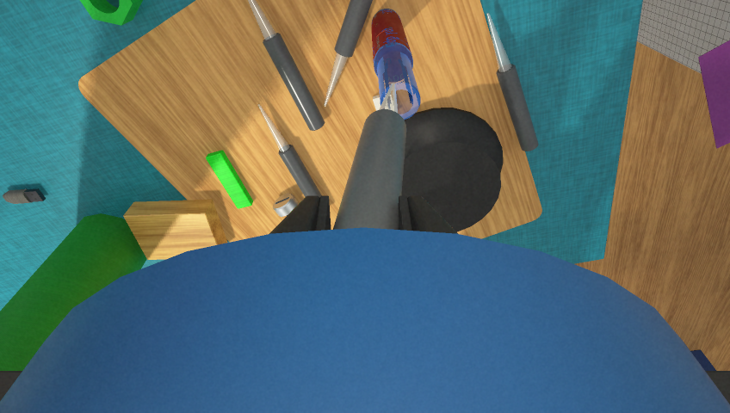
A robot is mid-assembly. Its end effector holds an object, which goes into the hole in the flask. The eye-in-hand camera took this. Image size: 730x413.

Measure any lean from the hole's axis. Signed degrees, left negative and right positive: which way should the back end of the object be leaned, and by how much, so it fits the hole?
+6°

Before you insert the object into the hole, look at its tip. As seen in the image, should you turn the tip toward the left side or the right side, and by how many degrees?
The left side, 6 degrees

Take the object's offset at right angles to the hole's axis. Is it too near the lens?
Yes

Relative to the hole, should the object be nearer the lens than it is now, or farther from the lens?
Farther

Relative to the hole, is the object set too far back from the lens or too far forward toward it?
Too far forward toward the lens, 9.2 mm.

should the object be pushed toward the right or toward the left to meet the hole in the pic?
toward the right

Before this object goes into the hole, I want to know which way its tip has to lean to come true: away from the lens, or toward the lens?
Toward the lens
